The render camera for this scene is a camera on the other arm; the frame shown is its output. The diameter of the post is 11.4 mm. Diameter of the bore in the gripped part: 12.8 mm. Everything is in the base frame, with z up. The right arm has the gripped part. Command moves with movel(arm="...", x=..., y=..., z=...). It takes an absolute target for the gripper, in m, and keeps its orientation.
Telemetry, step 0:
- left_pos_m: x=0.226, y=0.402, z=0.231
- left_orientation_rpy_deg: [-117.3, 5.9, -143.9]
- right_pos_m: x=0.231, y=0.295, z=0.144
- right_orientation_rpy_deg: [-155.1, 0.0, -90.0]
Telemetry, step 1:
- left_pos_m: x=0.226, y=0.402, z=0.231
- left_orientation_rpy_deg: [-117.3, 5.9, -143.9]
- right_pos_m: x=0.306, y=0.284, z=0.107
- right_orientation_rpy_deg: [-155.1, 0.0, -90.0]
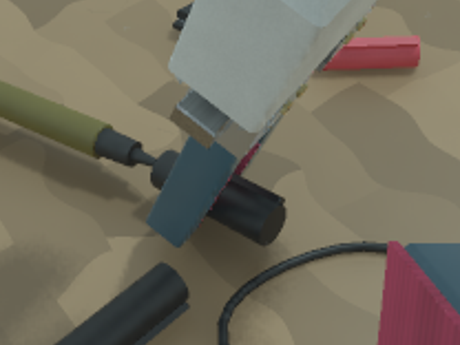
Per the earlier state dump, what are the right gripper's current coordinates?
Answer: x=0.306, y=0.284, z=0.107

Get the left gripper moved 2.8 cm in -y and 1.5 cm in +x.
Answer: movel(arm="left", x=0.241, y=0.374, z=0.231)

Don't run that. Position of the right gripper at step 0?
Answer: x=0.231, y=0.295, z=0.144

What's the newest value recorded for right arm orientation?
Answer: [-155.1, 0.0, -90.0]
